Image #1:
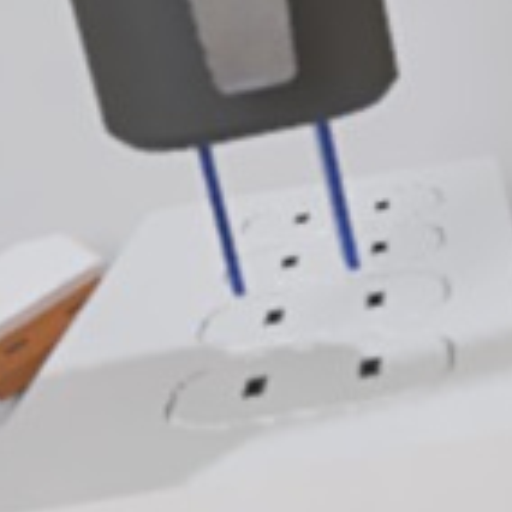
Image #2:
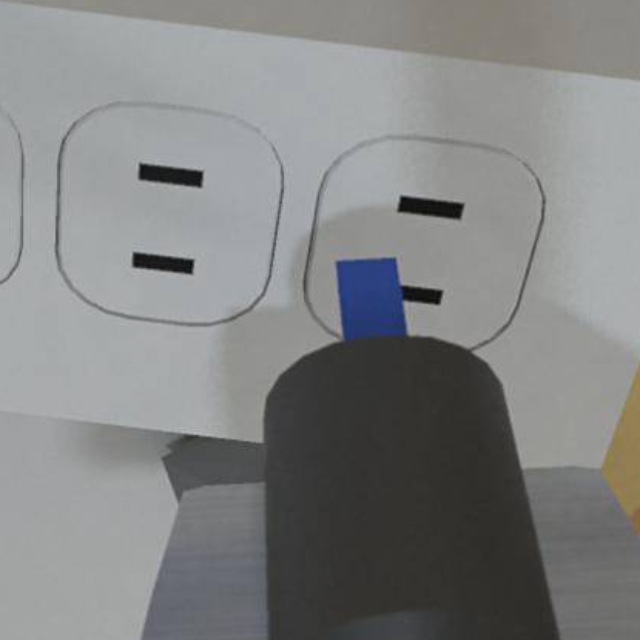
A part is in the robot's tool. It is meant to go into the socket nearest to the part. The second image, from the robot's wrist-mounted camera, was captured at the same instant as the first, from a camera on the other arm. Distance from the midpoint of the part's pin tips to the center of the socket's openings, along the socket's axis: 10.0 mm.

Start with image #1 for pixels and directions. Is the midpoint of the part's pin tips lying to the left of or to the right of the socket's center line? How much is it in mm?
0.4 mm right

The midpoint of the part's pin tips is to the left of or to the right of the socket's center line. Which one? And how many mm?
0.4 mm right

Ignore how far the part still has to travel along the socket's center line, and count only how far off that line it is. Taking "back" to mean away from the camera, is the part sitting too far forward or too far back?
too far back

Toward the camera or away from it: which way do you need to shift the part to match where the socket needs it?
Toward

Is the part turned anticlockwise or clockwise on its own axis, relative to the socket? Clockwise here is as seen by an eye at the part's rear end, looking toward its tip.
Anticlockwise

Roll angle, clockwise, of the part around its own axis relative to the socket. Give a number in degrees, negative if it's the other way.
-10

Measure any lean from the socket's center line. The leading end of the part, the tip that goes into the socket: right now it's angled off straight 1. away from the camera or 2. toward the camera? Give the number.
1

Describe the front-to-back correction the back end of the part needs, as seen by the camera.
Leaning away from the camera

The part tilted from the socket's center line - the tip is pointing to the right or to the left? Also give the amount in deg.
1° right
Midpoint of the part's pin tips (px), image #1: (295, 276)
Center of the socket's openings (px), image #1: (312, 376)
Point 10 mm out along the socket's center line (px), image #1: (294, 290)
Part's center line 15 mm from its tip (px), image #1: (265, 147)
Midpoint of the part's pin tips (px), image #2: (366, 306)
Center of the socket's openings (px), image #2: (420, 251)
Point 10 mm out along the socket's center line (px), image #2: (424, 311)
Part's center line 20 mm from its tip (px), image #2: (384, 452)
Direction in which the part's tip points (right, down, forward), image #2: [-0.01, -0.56, 0.83]
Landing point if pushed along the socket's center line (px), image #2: (366, 247)
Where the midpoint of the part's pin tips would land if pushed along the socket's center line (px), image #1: (312, 361)

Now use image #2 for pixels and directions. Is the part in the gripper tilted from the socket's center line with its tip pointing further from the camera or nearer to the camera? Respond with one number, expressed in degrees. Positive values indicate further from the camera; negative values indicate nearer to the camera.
-2

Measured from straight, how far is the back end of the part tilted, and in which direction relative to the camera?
2°, away from the camera
